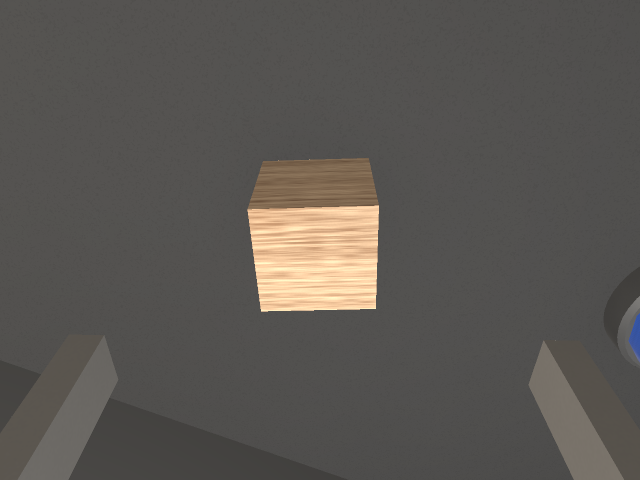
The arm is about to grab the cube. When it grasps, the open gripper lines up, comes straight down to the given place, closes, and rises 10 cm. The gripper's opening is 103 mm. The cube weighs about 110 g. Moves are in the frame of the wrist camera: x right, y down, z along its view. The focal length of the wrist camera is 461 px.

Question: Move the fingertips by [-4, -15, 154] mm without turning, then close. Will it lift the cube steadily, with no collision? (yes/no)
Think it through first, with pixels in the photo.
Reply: Open fingertips: [225, 263] and [404, 265]
Their height above the table: 17 mm
Way in: clear.
The fingers overlap it by 40 mm from their tips.
Width at the pads: 57 mm
Once gripped, the pads press on it head-on.
Weight: about 110 g
Center of mass: [316, 231], 28 mm horizontally from the middle of where it's gripped
The pads can hold that.
Answer: yes

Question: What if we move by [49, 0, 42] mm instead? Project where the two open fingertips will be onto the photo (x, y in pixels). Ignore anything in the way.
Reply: [315, 325] and [625, 329]
